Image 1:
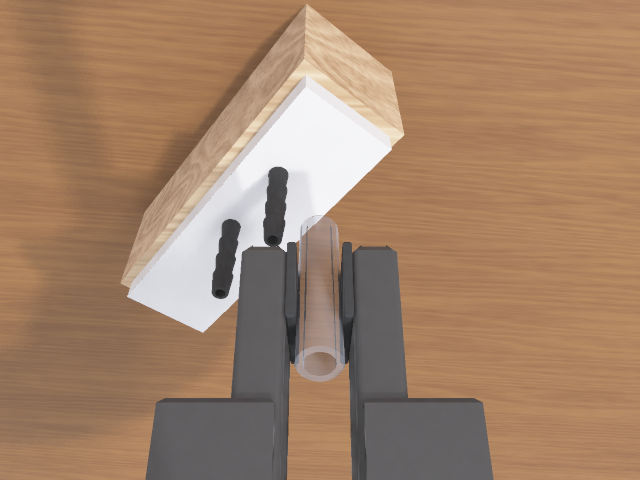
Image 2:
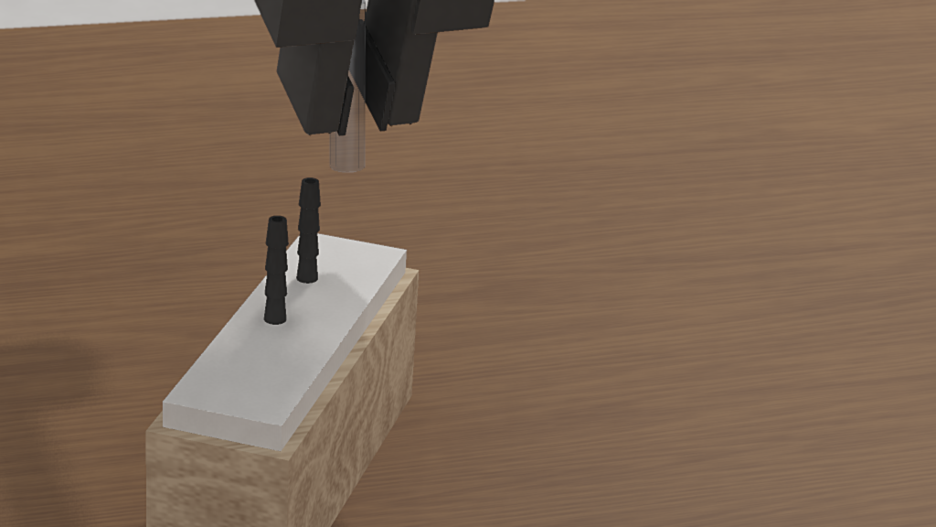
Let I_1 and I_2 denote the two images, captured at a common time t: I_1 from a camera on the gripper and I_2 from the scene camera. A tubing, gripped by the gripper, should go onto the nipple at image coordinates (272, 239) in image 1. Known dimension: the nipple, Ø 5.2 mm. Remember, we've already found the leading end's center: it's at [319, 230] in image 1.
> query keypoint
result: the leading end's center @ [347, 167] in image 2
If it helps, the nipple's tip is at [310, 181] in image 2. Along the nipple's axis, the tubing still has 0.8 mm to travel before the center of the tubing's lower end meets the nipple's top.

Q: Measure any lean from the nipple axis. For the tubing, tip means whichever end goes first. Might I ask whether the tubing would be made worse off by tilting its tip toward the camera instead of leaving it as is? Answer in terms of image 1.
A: No

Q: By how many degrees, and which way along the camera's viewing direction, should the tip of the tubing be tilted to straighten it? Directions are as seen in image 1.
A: 6° toward the camera

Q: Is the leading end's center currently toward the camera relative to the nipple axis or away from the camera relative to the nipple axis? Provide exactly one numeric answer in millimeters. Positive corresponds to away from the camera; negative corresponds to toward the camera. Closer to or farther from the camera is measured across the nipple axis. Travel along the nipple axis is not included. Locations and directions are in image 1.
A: -4.0

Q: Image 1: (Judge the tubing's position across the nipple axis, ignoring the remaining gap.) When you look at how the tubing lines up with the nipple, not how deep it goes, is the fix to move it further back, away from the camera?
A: Yes
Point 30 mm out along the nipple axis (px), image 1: [263, 344]
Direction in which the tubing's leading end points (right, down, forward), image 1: [0.00, -0.58, 0.82]
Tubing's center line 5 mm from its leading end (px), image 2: [347, 147]
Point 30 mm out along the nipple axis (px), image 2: [314, 60]
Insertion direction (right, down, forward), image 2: [-0.06, 0.89, 0.45]
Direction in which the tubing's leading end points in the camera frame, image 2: [-0.02, 0.94, 0.35]
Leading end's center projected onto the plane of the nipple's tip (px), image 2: [347, 170]
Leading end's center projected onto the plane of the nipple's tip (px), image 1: [319, 228]

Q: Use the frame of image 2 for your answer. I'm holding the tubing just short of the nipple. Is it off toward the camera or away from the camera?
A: It's off away from the camera.

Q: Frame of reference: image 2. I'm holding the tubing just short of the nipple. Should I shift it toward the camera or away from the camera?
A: I should shift it toward the camera.
